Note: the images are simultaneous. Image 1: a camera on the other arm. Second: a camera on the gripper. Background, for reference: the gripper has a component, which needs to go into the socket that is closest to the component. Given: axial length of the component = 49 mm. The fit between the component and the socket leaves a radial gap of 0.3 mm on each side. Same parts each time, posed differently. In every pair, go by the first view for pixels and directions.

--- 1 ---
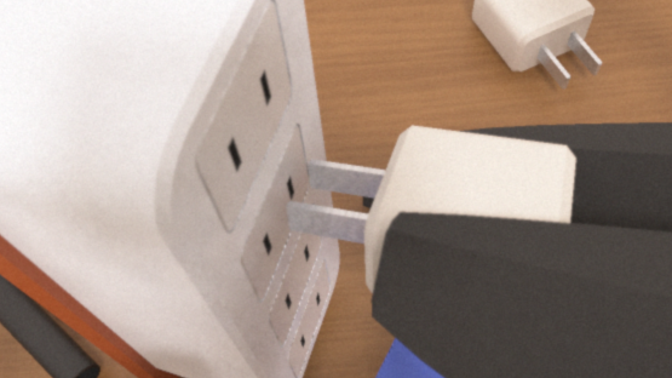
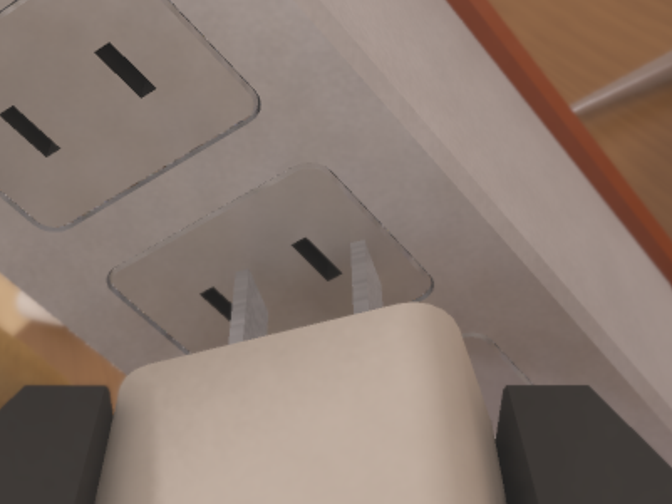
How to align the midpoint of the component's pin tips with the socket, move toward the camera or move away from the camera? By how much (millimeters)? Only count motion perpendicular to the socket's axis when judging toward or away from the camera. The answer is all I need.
toward, 2.0 mm
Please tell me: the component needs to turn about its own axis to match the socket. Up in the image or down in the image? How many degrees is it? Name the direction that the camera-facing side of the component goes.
down, 18°
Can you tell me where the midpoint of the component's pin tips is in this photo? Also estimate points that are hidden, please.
(299, 193)
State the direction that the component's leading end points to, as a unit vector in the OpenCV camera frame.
[-0.95, -0.17, 0.26]

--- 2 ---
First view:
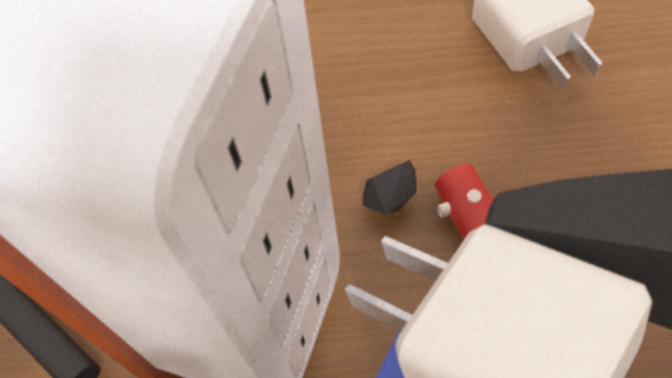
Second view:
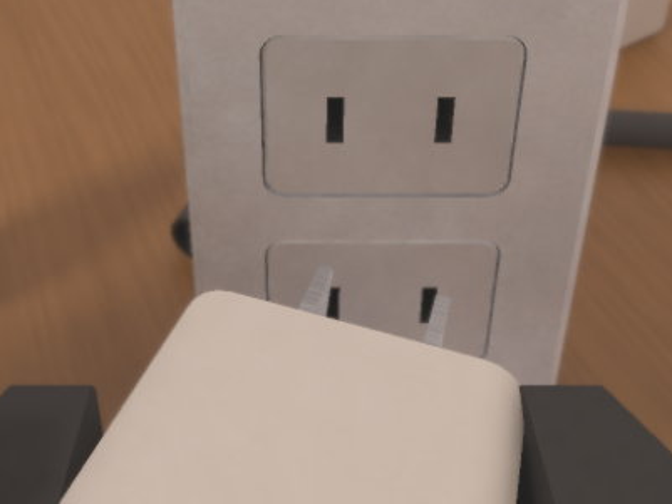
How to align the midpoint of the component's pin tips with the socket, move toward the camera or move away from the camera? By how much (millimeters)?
toward, 9.1 mm
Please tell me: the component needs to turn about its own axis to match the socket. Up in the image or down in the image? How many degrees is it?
down, 5°
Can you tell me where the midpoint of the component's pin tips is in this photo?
(367, 270)
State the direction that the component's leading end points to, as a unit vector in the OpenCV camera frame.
[-0.78, -0.35, 0.52]
